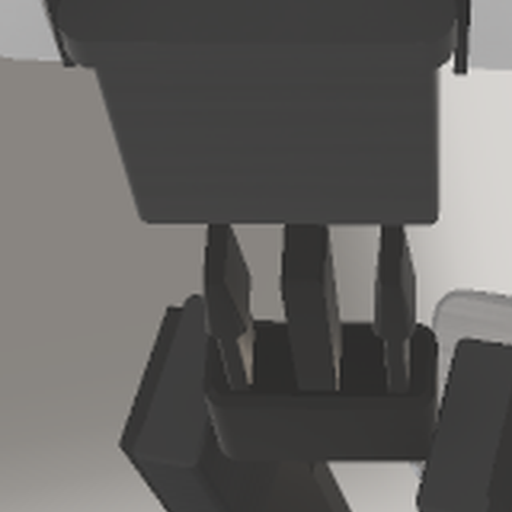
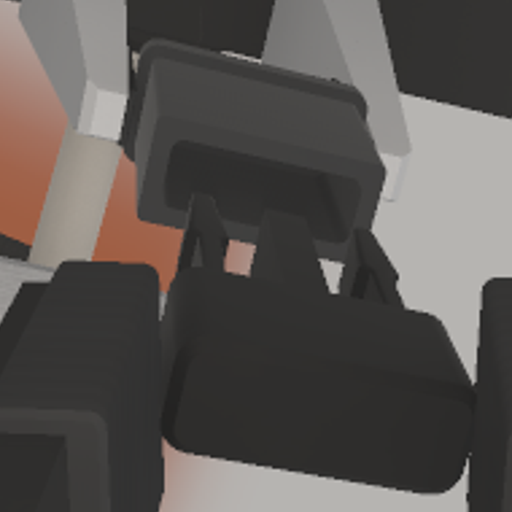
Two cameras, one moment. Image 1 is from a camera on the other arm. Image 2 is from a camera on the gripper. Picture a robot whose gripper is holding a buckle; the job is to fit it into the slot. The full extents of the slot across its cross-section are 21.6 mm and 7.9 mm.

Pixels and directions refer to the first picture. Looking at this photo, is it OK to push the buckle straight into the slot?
Yes. It's lined up and straight, so push it straight in.
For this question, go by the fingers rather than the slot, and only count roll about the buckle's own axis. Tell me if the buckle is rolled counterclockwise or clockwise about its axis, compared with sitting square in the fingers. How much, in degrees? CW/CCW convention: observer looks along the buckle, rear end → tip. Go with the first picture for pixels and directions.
13° clockwise
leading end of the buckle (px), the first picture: (303, 251)
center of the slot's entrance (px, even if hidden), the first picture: (291, 163)
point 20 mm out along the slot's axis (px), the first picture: (307, 268)
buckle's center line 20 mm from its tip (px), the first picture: (317, 339)
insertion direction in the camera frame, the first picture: [-0.02, -0.55, -0.83]
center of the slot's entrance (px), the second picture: (262, 193)
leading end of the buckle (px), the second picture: (276, 243)
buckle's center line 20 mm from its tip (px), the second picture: (296, 316)
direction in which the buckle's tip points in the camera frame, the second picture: [-0.17, -0.45, 0.88]
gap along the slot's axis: 16.4 mm
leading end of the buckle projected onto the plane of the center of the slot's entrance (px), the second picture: (263, 193)
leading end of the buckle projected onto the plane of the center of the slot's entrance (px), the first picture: (290, 163)
